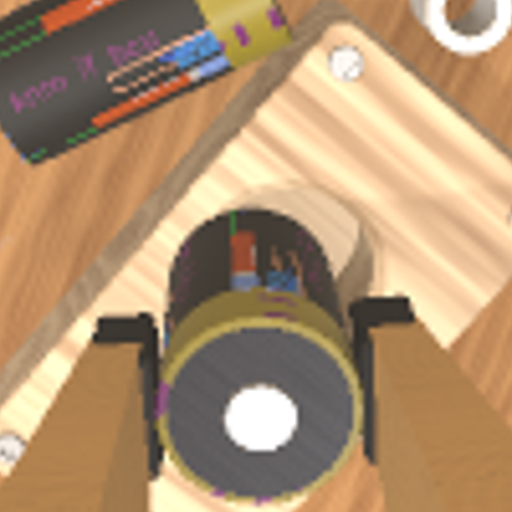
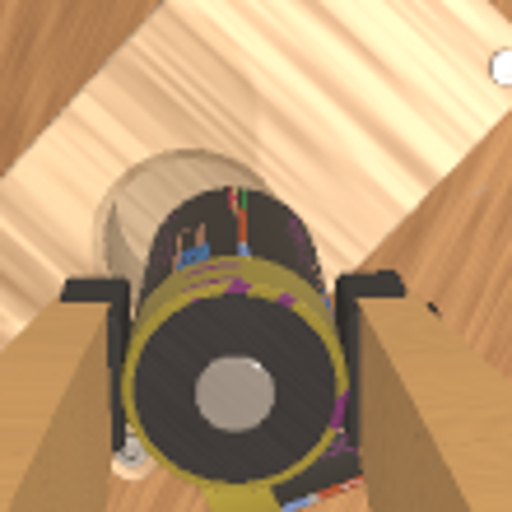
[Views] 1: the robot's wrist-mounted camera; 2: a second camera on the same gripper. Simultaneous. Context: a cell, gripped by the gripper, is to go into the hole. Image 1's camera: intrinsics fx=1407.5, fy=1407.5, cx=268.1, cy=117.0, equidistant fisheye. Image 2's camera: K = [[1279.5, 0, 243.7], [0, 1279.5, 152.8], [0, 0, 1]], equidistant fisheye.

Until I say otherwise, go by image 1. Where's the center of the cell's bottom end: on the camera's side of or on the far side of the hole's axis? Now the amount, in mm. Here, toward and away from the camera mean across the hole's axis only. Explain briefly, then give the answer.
Image 1: leading end at (250, 286), hole at (290, 274)
Image 2: leading end at (232, 269), hole at (190, 248)
Let g be the gap along the axis, d the offset away from image 1's camera, and s the offset to the right in image 1
s ≈ -6.5 mm
In image 1 it looks 0.9 mm out along the axis: 0.32 g + 0.95 d + 0.04 s = 0.9
In image 2 it looks 2.6 mm out along the axis: 0.26 g - 0.95 d + 0.17 s = 2.6
Solving: g = 8.4 mm, d = -1.6 mm
Answer: 1.6 mm to the camera's side
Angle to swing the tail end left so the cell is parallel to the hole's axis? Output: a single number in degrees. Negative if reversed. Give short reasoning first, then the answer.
Leading end at (250, 286)
50 mm back along its center line: (260, 414)
If it were straight, that would be at (260, 414)
The difference has a component of 0.0 px left
At about 8.06 px/mm, that's 0.0 / 8.06 = 0.0 mm
Its tail end leans asin(0.0 / 50) = 0° that way
Answer: 0
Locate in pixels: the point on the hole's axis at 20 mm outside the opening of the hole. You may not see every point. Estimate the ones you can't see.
(297, 315)
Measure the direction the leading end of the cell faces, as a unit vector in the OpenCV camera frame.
[-0.04, -0.21, 0.98]
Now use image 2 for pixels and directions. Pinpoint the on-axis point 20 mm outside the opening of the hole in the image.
(186, 284)
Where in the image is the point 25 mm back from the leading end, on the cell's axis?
(233, 322)
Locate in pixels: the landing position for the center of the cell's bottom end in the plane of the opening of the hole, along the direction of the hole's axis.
(232, 255)
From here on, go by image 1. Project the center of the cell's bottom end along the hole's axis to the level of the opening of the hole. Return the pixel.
(249, 269)
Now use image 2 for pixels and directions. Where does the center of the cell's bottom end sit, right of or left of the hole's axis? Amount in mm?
6.7 mm right
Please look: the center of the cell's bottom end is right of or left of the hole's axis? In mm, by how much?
6.7 mm right
